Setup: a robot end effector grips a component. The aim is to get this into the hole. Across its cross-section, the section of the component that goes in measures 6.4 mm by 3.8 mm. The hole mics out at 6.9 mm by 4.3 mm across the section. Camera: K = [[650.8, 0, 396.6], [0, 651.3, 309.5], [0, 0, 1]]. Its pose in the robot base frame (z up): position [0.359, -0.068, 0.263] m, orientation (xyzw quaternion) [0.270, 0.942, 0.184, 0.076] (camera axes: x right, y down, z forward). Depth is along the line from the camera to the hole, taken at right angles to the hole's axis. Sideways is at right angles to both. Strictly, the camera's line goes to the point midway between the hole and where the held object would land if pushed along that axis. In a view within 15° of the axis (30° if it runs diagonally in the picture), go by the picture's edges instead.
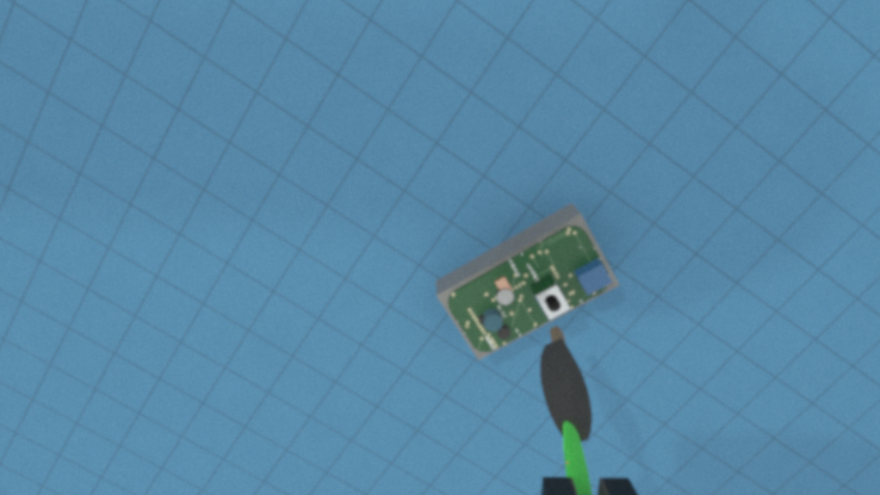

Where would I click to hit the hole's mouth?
(552,303)
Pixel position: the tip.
(557,333)
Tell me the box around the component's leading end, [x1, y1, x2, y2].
[550, 325, 564, 340]
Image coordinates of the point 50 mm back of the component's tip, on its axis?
(570,421)
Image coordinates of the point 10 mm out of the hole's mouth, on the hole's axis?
(557,313)
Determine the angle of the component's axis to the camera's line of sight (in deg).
30 degrees
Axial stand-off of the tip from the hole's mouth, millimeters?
21 mm
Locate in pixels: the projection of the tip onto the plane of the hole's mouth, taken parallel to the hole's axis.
(547,310)
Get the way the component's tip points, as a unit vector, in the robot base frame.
[-0.13, -0.03, -0.99]
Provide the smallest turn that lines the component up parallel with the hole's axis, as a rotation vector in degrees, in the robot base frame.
[2, -8, 0]
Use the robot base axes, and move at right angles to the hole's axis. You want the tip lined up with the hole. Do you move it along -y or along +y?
-y
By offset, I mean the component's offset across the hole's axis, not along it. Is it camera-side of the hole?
No.
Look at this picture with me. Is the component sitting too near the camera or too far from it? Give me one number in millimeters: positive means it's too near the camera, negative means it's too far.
-2 mm
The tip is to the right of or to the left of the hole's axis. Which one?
left
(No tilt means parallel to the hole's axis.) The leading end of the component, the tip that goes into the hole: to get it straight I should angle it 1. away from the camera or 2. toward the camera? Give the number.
1
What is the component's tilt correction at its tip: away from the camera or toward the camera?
The tip needs 2° away from the camera.
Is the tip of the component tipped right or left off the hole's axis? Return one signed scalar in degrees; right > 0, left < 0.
7
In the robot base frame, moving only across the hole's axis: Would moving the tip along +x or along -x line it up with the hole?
-x
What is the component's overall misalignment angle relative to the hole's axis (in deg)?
8 degrees
